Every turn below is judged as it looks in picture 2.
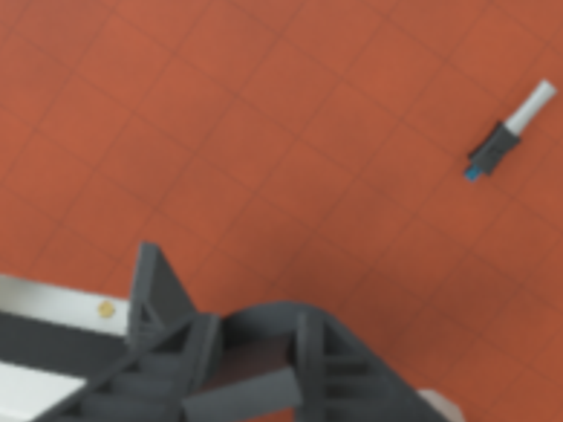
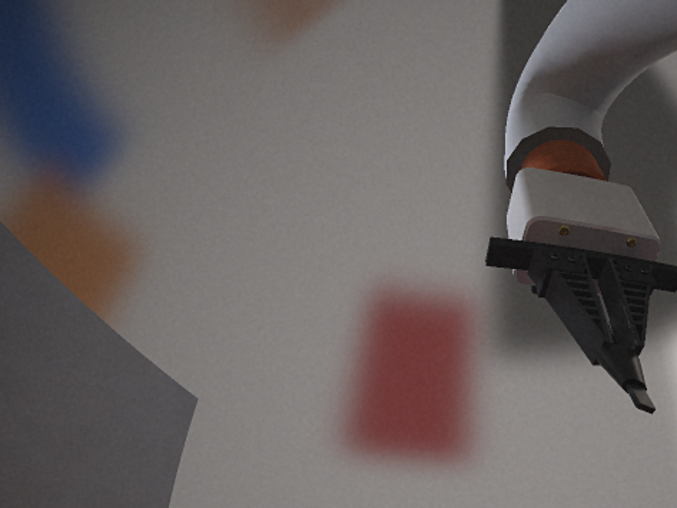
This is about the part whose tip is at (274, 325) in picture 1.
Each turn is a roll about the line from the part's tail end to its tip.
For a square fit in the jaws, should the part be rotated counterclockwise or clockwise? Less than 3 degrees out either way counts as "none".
counterclockwise

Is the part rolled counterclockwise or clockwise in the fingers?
clockwise
